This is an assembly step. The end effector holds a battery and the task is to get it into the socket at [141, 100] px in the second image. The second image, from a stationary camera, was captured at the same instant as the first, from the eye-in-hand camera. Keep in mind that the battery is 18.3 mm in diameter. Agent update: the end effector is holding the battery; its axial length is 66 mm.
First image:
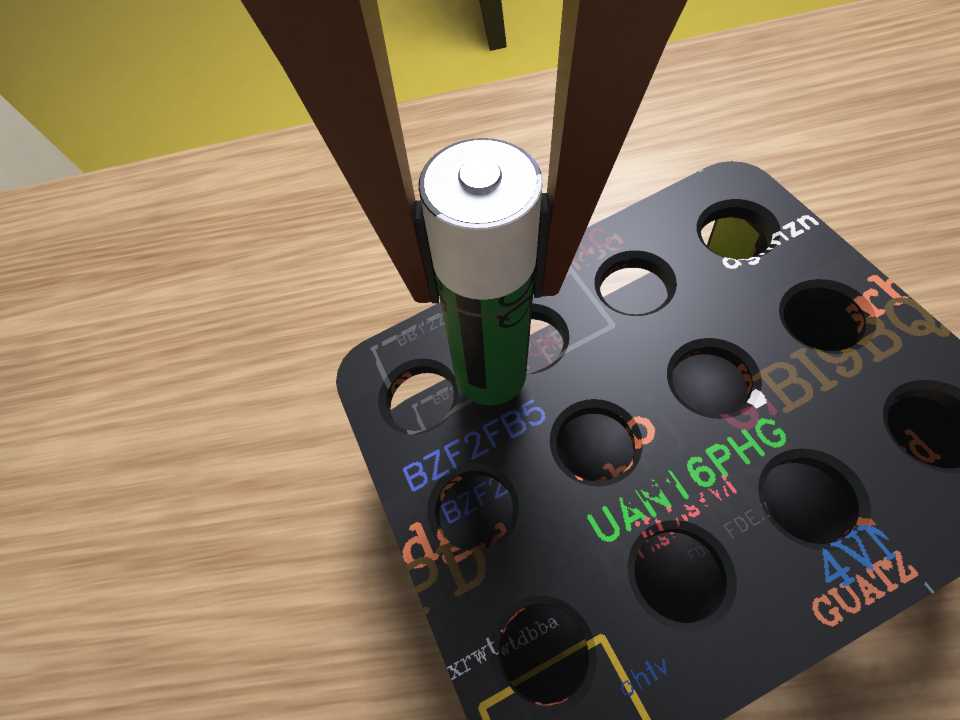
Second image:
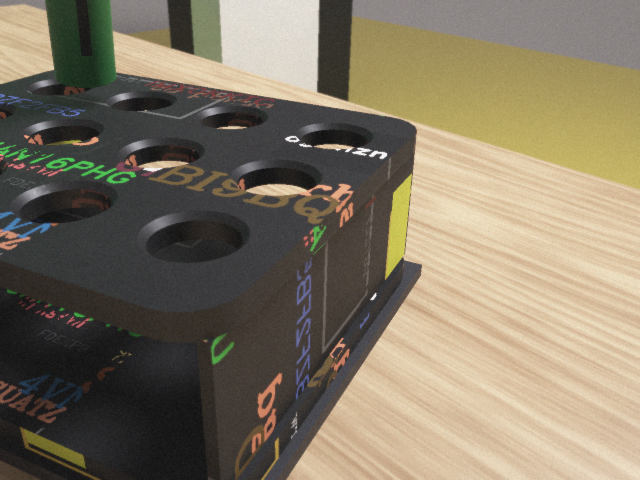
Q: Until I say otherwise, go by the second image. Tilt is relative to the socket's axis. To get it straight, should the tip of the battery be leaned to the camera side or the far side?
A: Lean it 6° to the camera side.
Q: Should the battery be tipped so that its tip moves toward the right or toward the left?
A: Its tip should move toward the right.
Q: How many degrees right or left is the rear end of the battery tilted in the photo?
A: 2° right.
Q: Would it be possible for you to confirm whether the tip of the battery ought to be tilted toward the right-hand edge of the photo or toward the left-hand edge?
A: It ought to be tilted toward the right-hand edge.
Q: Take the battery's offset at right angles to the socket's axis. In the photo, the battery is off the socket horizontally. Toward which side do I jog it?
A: The right side
